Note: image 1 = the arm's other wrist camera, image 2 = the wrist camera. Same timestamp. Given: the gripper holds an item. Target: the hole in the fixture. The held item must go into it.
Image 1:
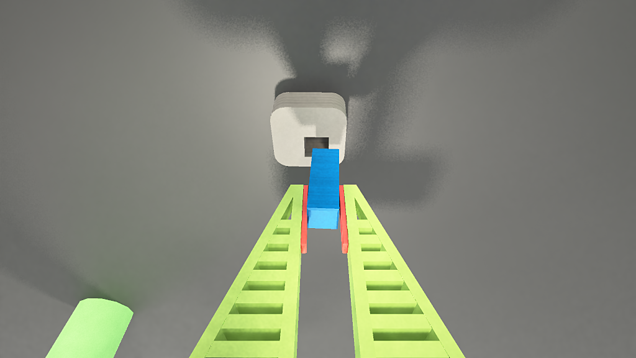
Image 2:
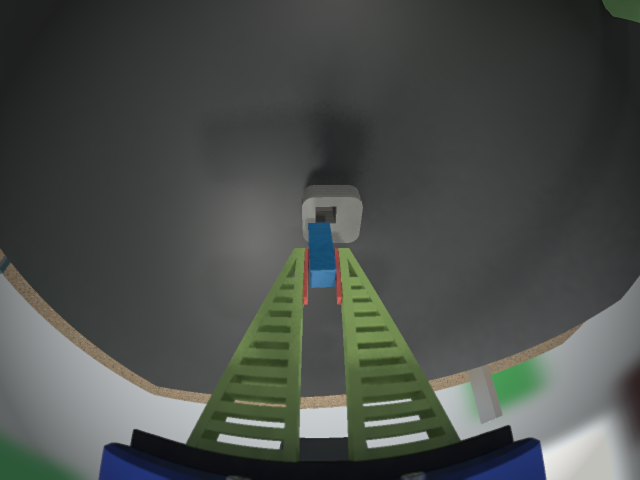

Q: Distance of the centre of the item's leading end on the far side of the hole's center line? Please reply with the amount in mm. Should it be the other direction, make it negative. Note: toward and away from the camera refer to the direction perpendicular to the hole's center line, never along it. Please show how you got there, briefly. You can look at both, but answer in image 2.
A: Image 2: tip at (318, 230), hole at (325, 215)
Image 1: tip at (325, 157), hole at (316, 147)
Let g be the gap along the axis, d the offset away from image 2's camera, and s the offset to the right in image 2
s ≈ -3.8 mm
In image 2 it looks 6.7 mm out along the axis: 0.58 g + 0.81 d + 0.02 s = 6.7
In image 1 it looks 3.9 mm out along the axis: 0.6 g - 0.8 d + 0.08 s = 3.9
Solving: g = 9.3 mm, d = 1.7 mm
Answer: +1.7
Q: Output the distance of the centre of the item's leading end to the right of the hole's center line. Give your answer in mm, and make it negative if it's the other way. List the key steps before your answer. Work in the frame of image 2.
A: Tip at (318, 230), hole at (325, 215)
Gap along the axis ≈ 9.3 mm
Pushed straight in, it lands at (318, 218)
Its miss has a component of 7.7 px left
Scale that way ≈ 2.05 px/mm
Offset = 7.7 / 2.05 = 3.8 mm
Answer: -3.8
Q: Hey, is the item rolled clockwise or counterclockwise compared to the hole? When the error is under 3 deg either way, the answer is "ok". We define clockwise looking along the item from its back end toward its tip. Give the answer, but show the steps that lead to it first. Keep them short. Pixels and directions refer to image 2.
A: Across its tip, its midline runs from (309, 230) to (328, 230)
Matched to the hole, that would run from (309, 230) to (328, 230)
So it's rolled about 0°
Answer: ok
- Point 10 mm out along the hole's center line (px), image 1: (316, 163)
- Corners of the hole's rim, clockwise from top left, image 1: (304, 137), (329, 137), (328, 157), (304, 156)
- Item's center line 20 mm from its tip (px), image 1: (323, 196)
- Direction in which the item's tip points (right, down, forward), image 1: [0.05, -0.69, 0.72]
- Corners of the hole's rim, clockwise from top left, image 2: (315, 206), (336, 206), (335, 223), (315, 223)
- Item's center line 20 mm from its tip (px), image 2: (321, 261)
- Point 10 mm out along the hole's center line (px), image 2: (326, 228)
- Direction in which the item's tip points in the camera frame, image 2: [-0.05, -0.65, 0.75]
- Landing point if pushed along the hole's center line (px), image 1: (325, 143)
